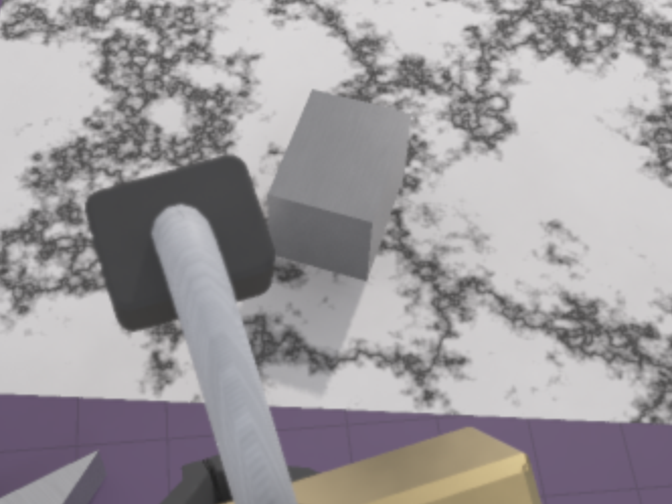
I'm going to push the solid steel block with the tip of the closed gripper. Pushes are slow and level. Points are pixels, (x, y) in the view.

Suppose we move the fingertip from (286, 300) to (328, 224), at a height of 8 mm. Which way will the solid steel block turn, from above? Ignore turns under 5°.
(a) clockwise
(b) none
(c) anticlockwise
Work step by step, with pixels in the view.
In the view, it goes mostly up.
The center of mass is at (339, 185). Projected to the push's height, it's at (338, 206).
The push's line passes through the center of mass.
Pushing up, through the center of mass, slides it with almost no turn.
Answer: b
